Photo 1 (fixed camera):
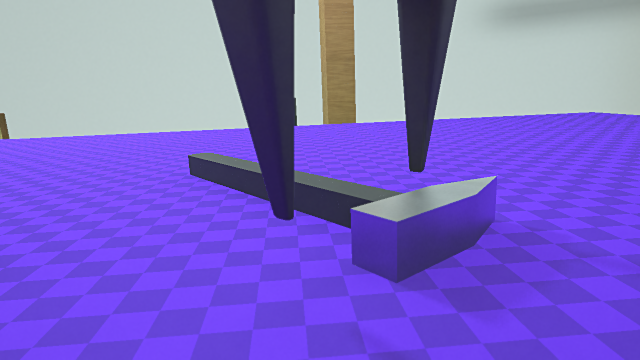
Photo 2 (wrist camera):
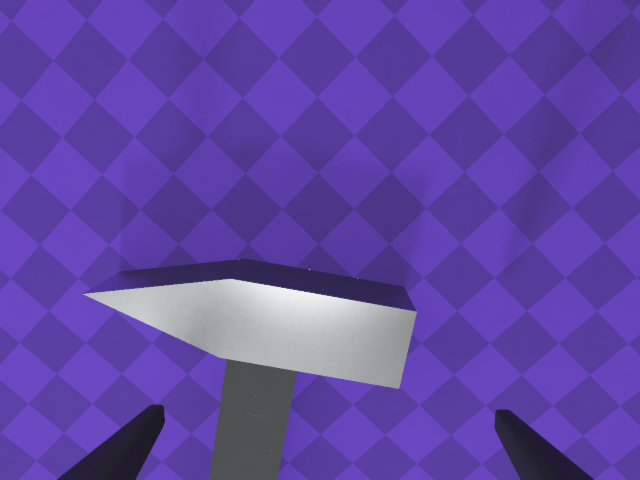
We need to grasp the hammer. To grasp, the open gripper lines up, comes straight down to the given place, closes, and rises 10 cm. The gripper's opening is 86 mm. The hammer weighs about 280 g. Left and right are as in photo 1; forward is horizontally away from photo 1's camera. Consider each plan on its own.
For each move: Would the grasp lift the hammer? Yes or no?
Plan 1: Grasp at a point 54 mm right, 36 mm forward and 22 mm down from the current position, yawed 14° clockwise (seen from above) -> No
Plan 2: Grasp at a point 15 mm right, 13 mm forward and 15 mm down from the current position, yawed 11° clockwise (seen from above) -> Yes
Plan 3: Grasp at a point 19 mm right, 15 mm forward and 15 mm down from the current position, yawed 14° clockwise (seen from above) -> Yes
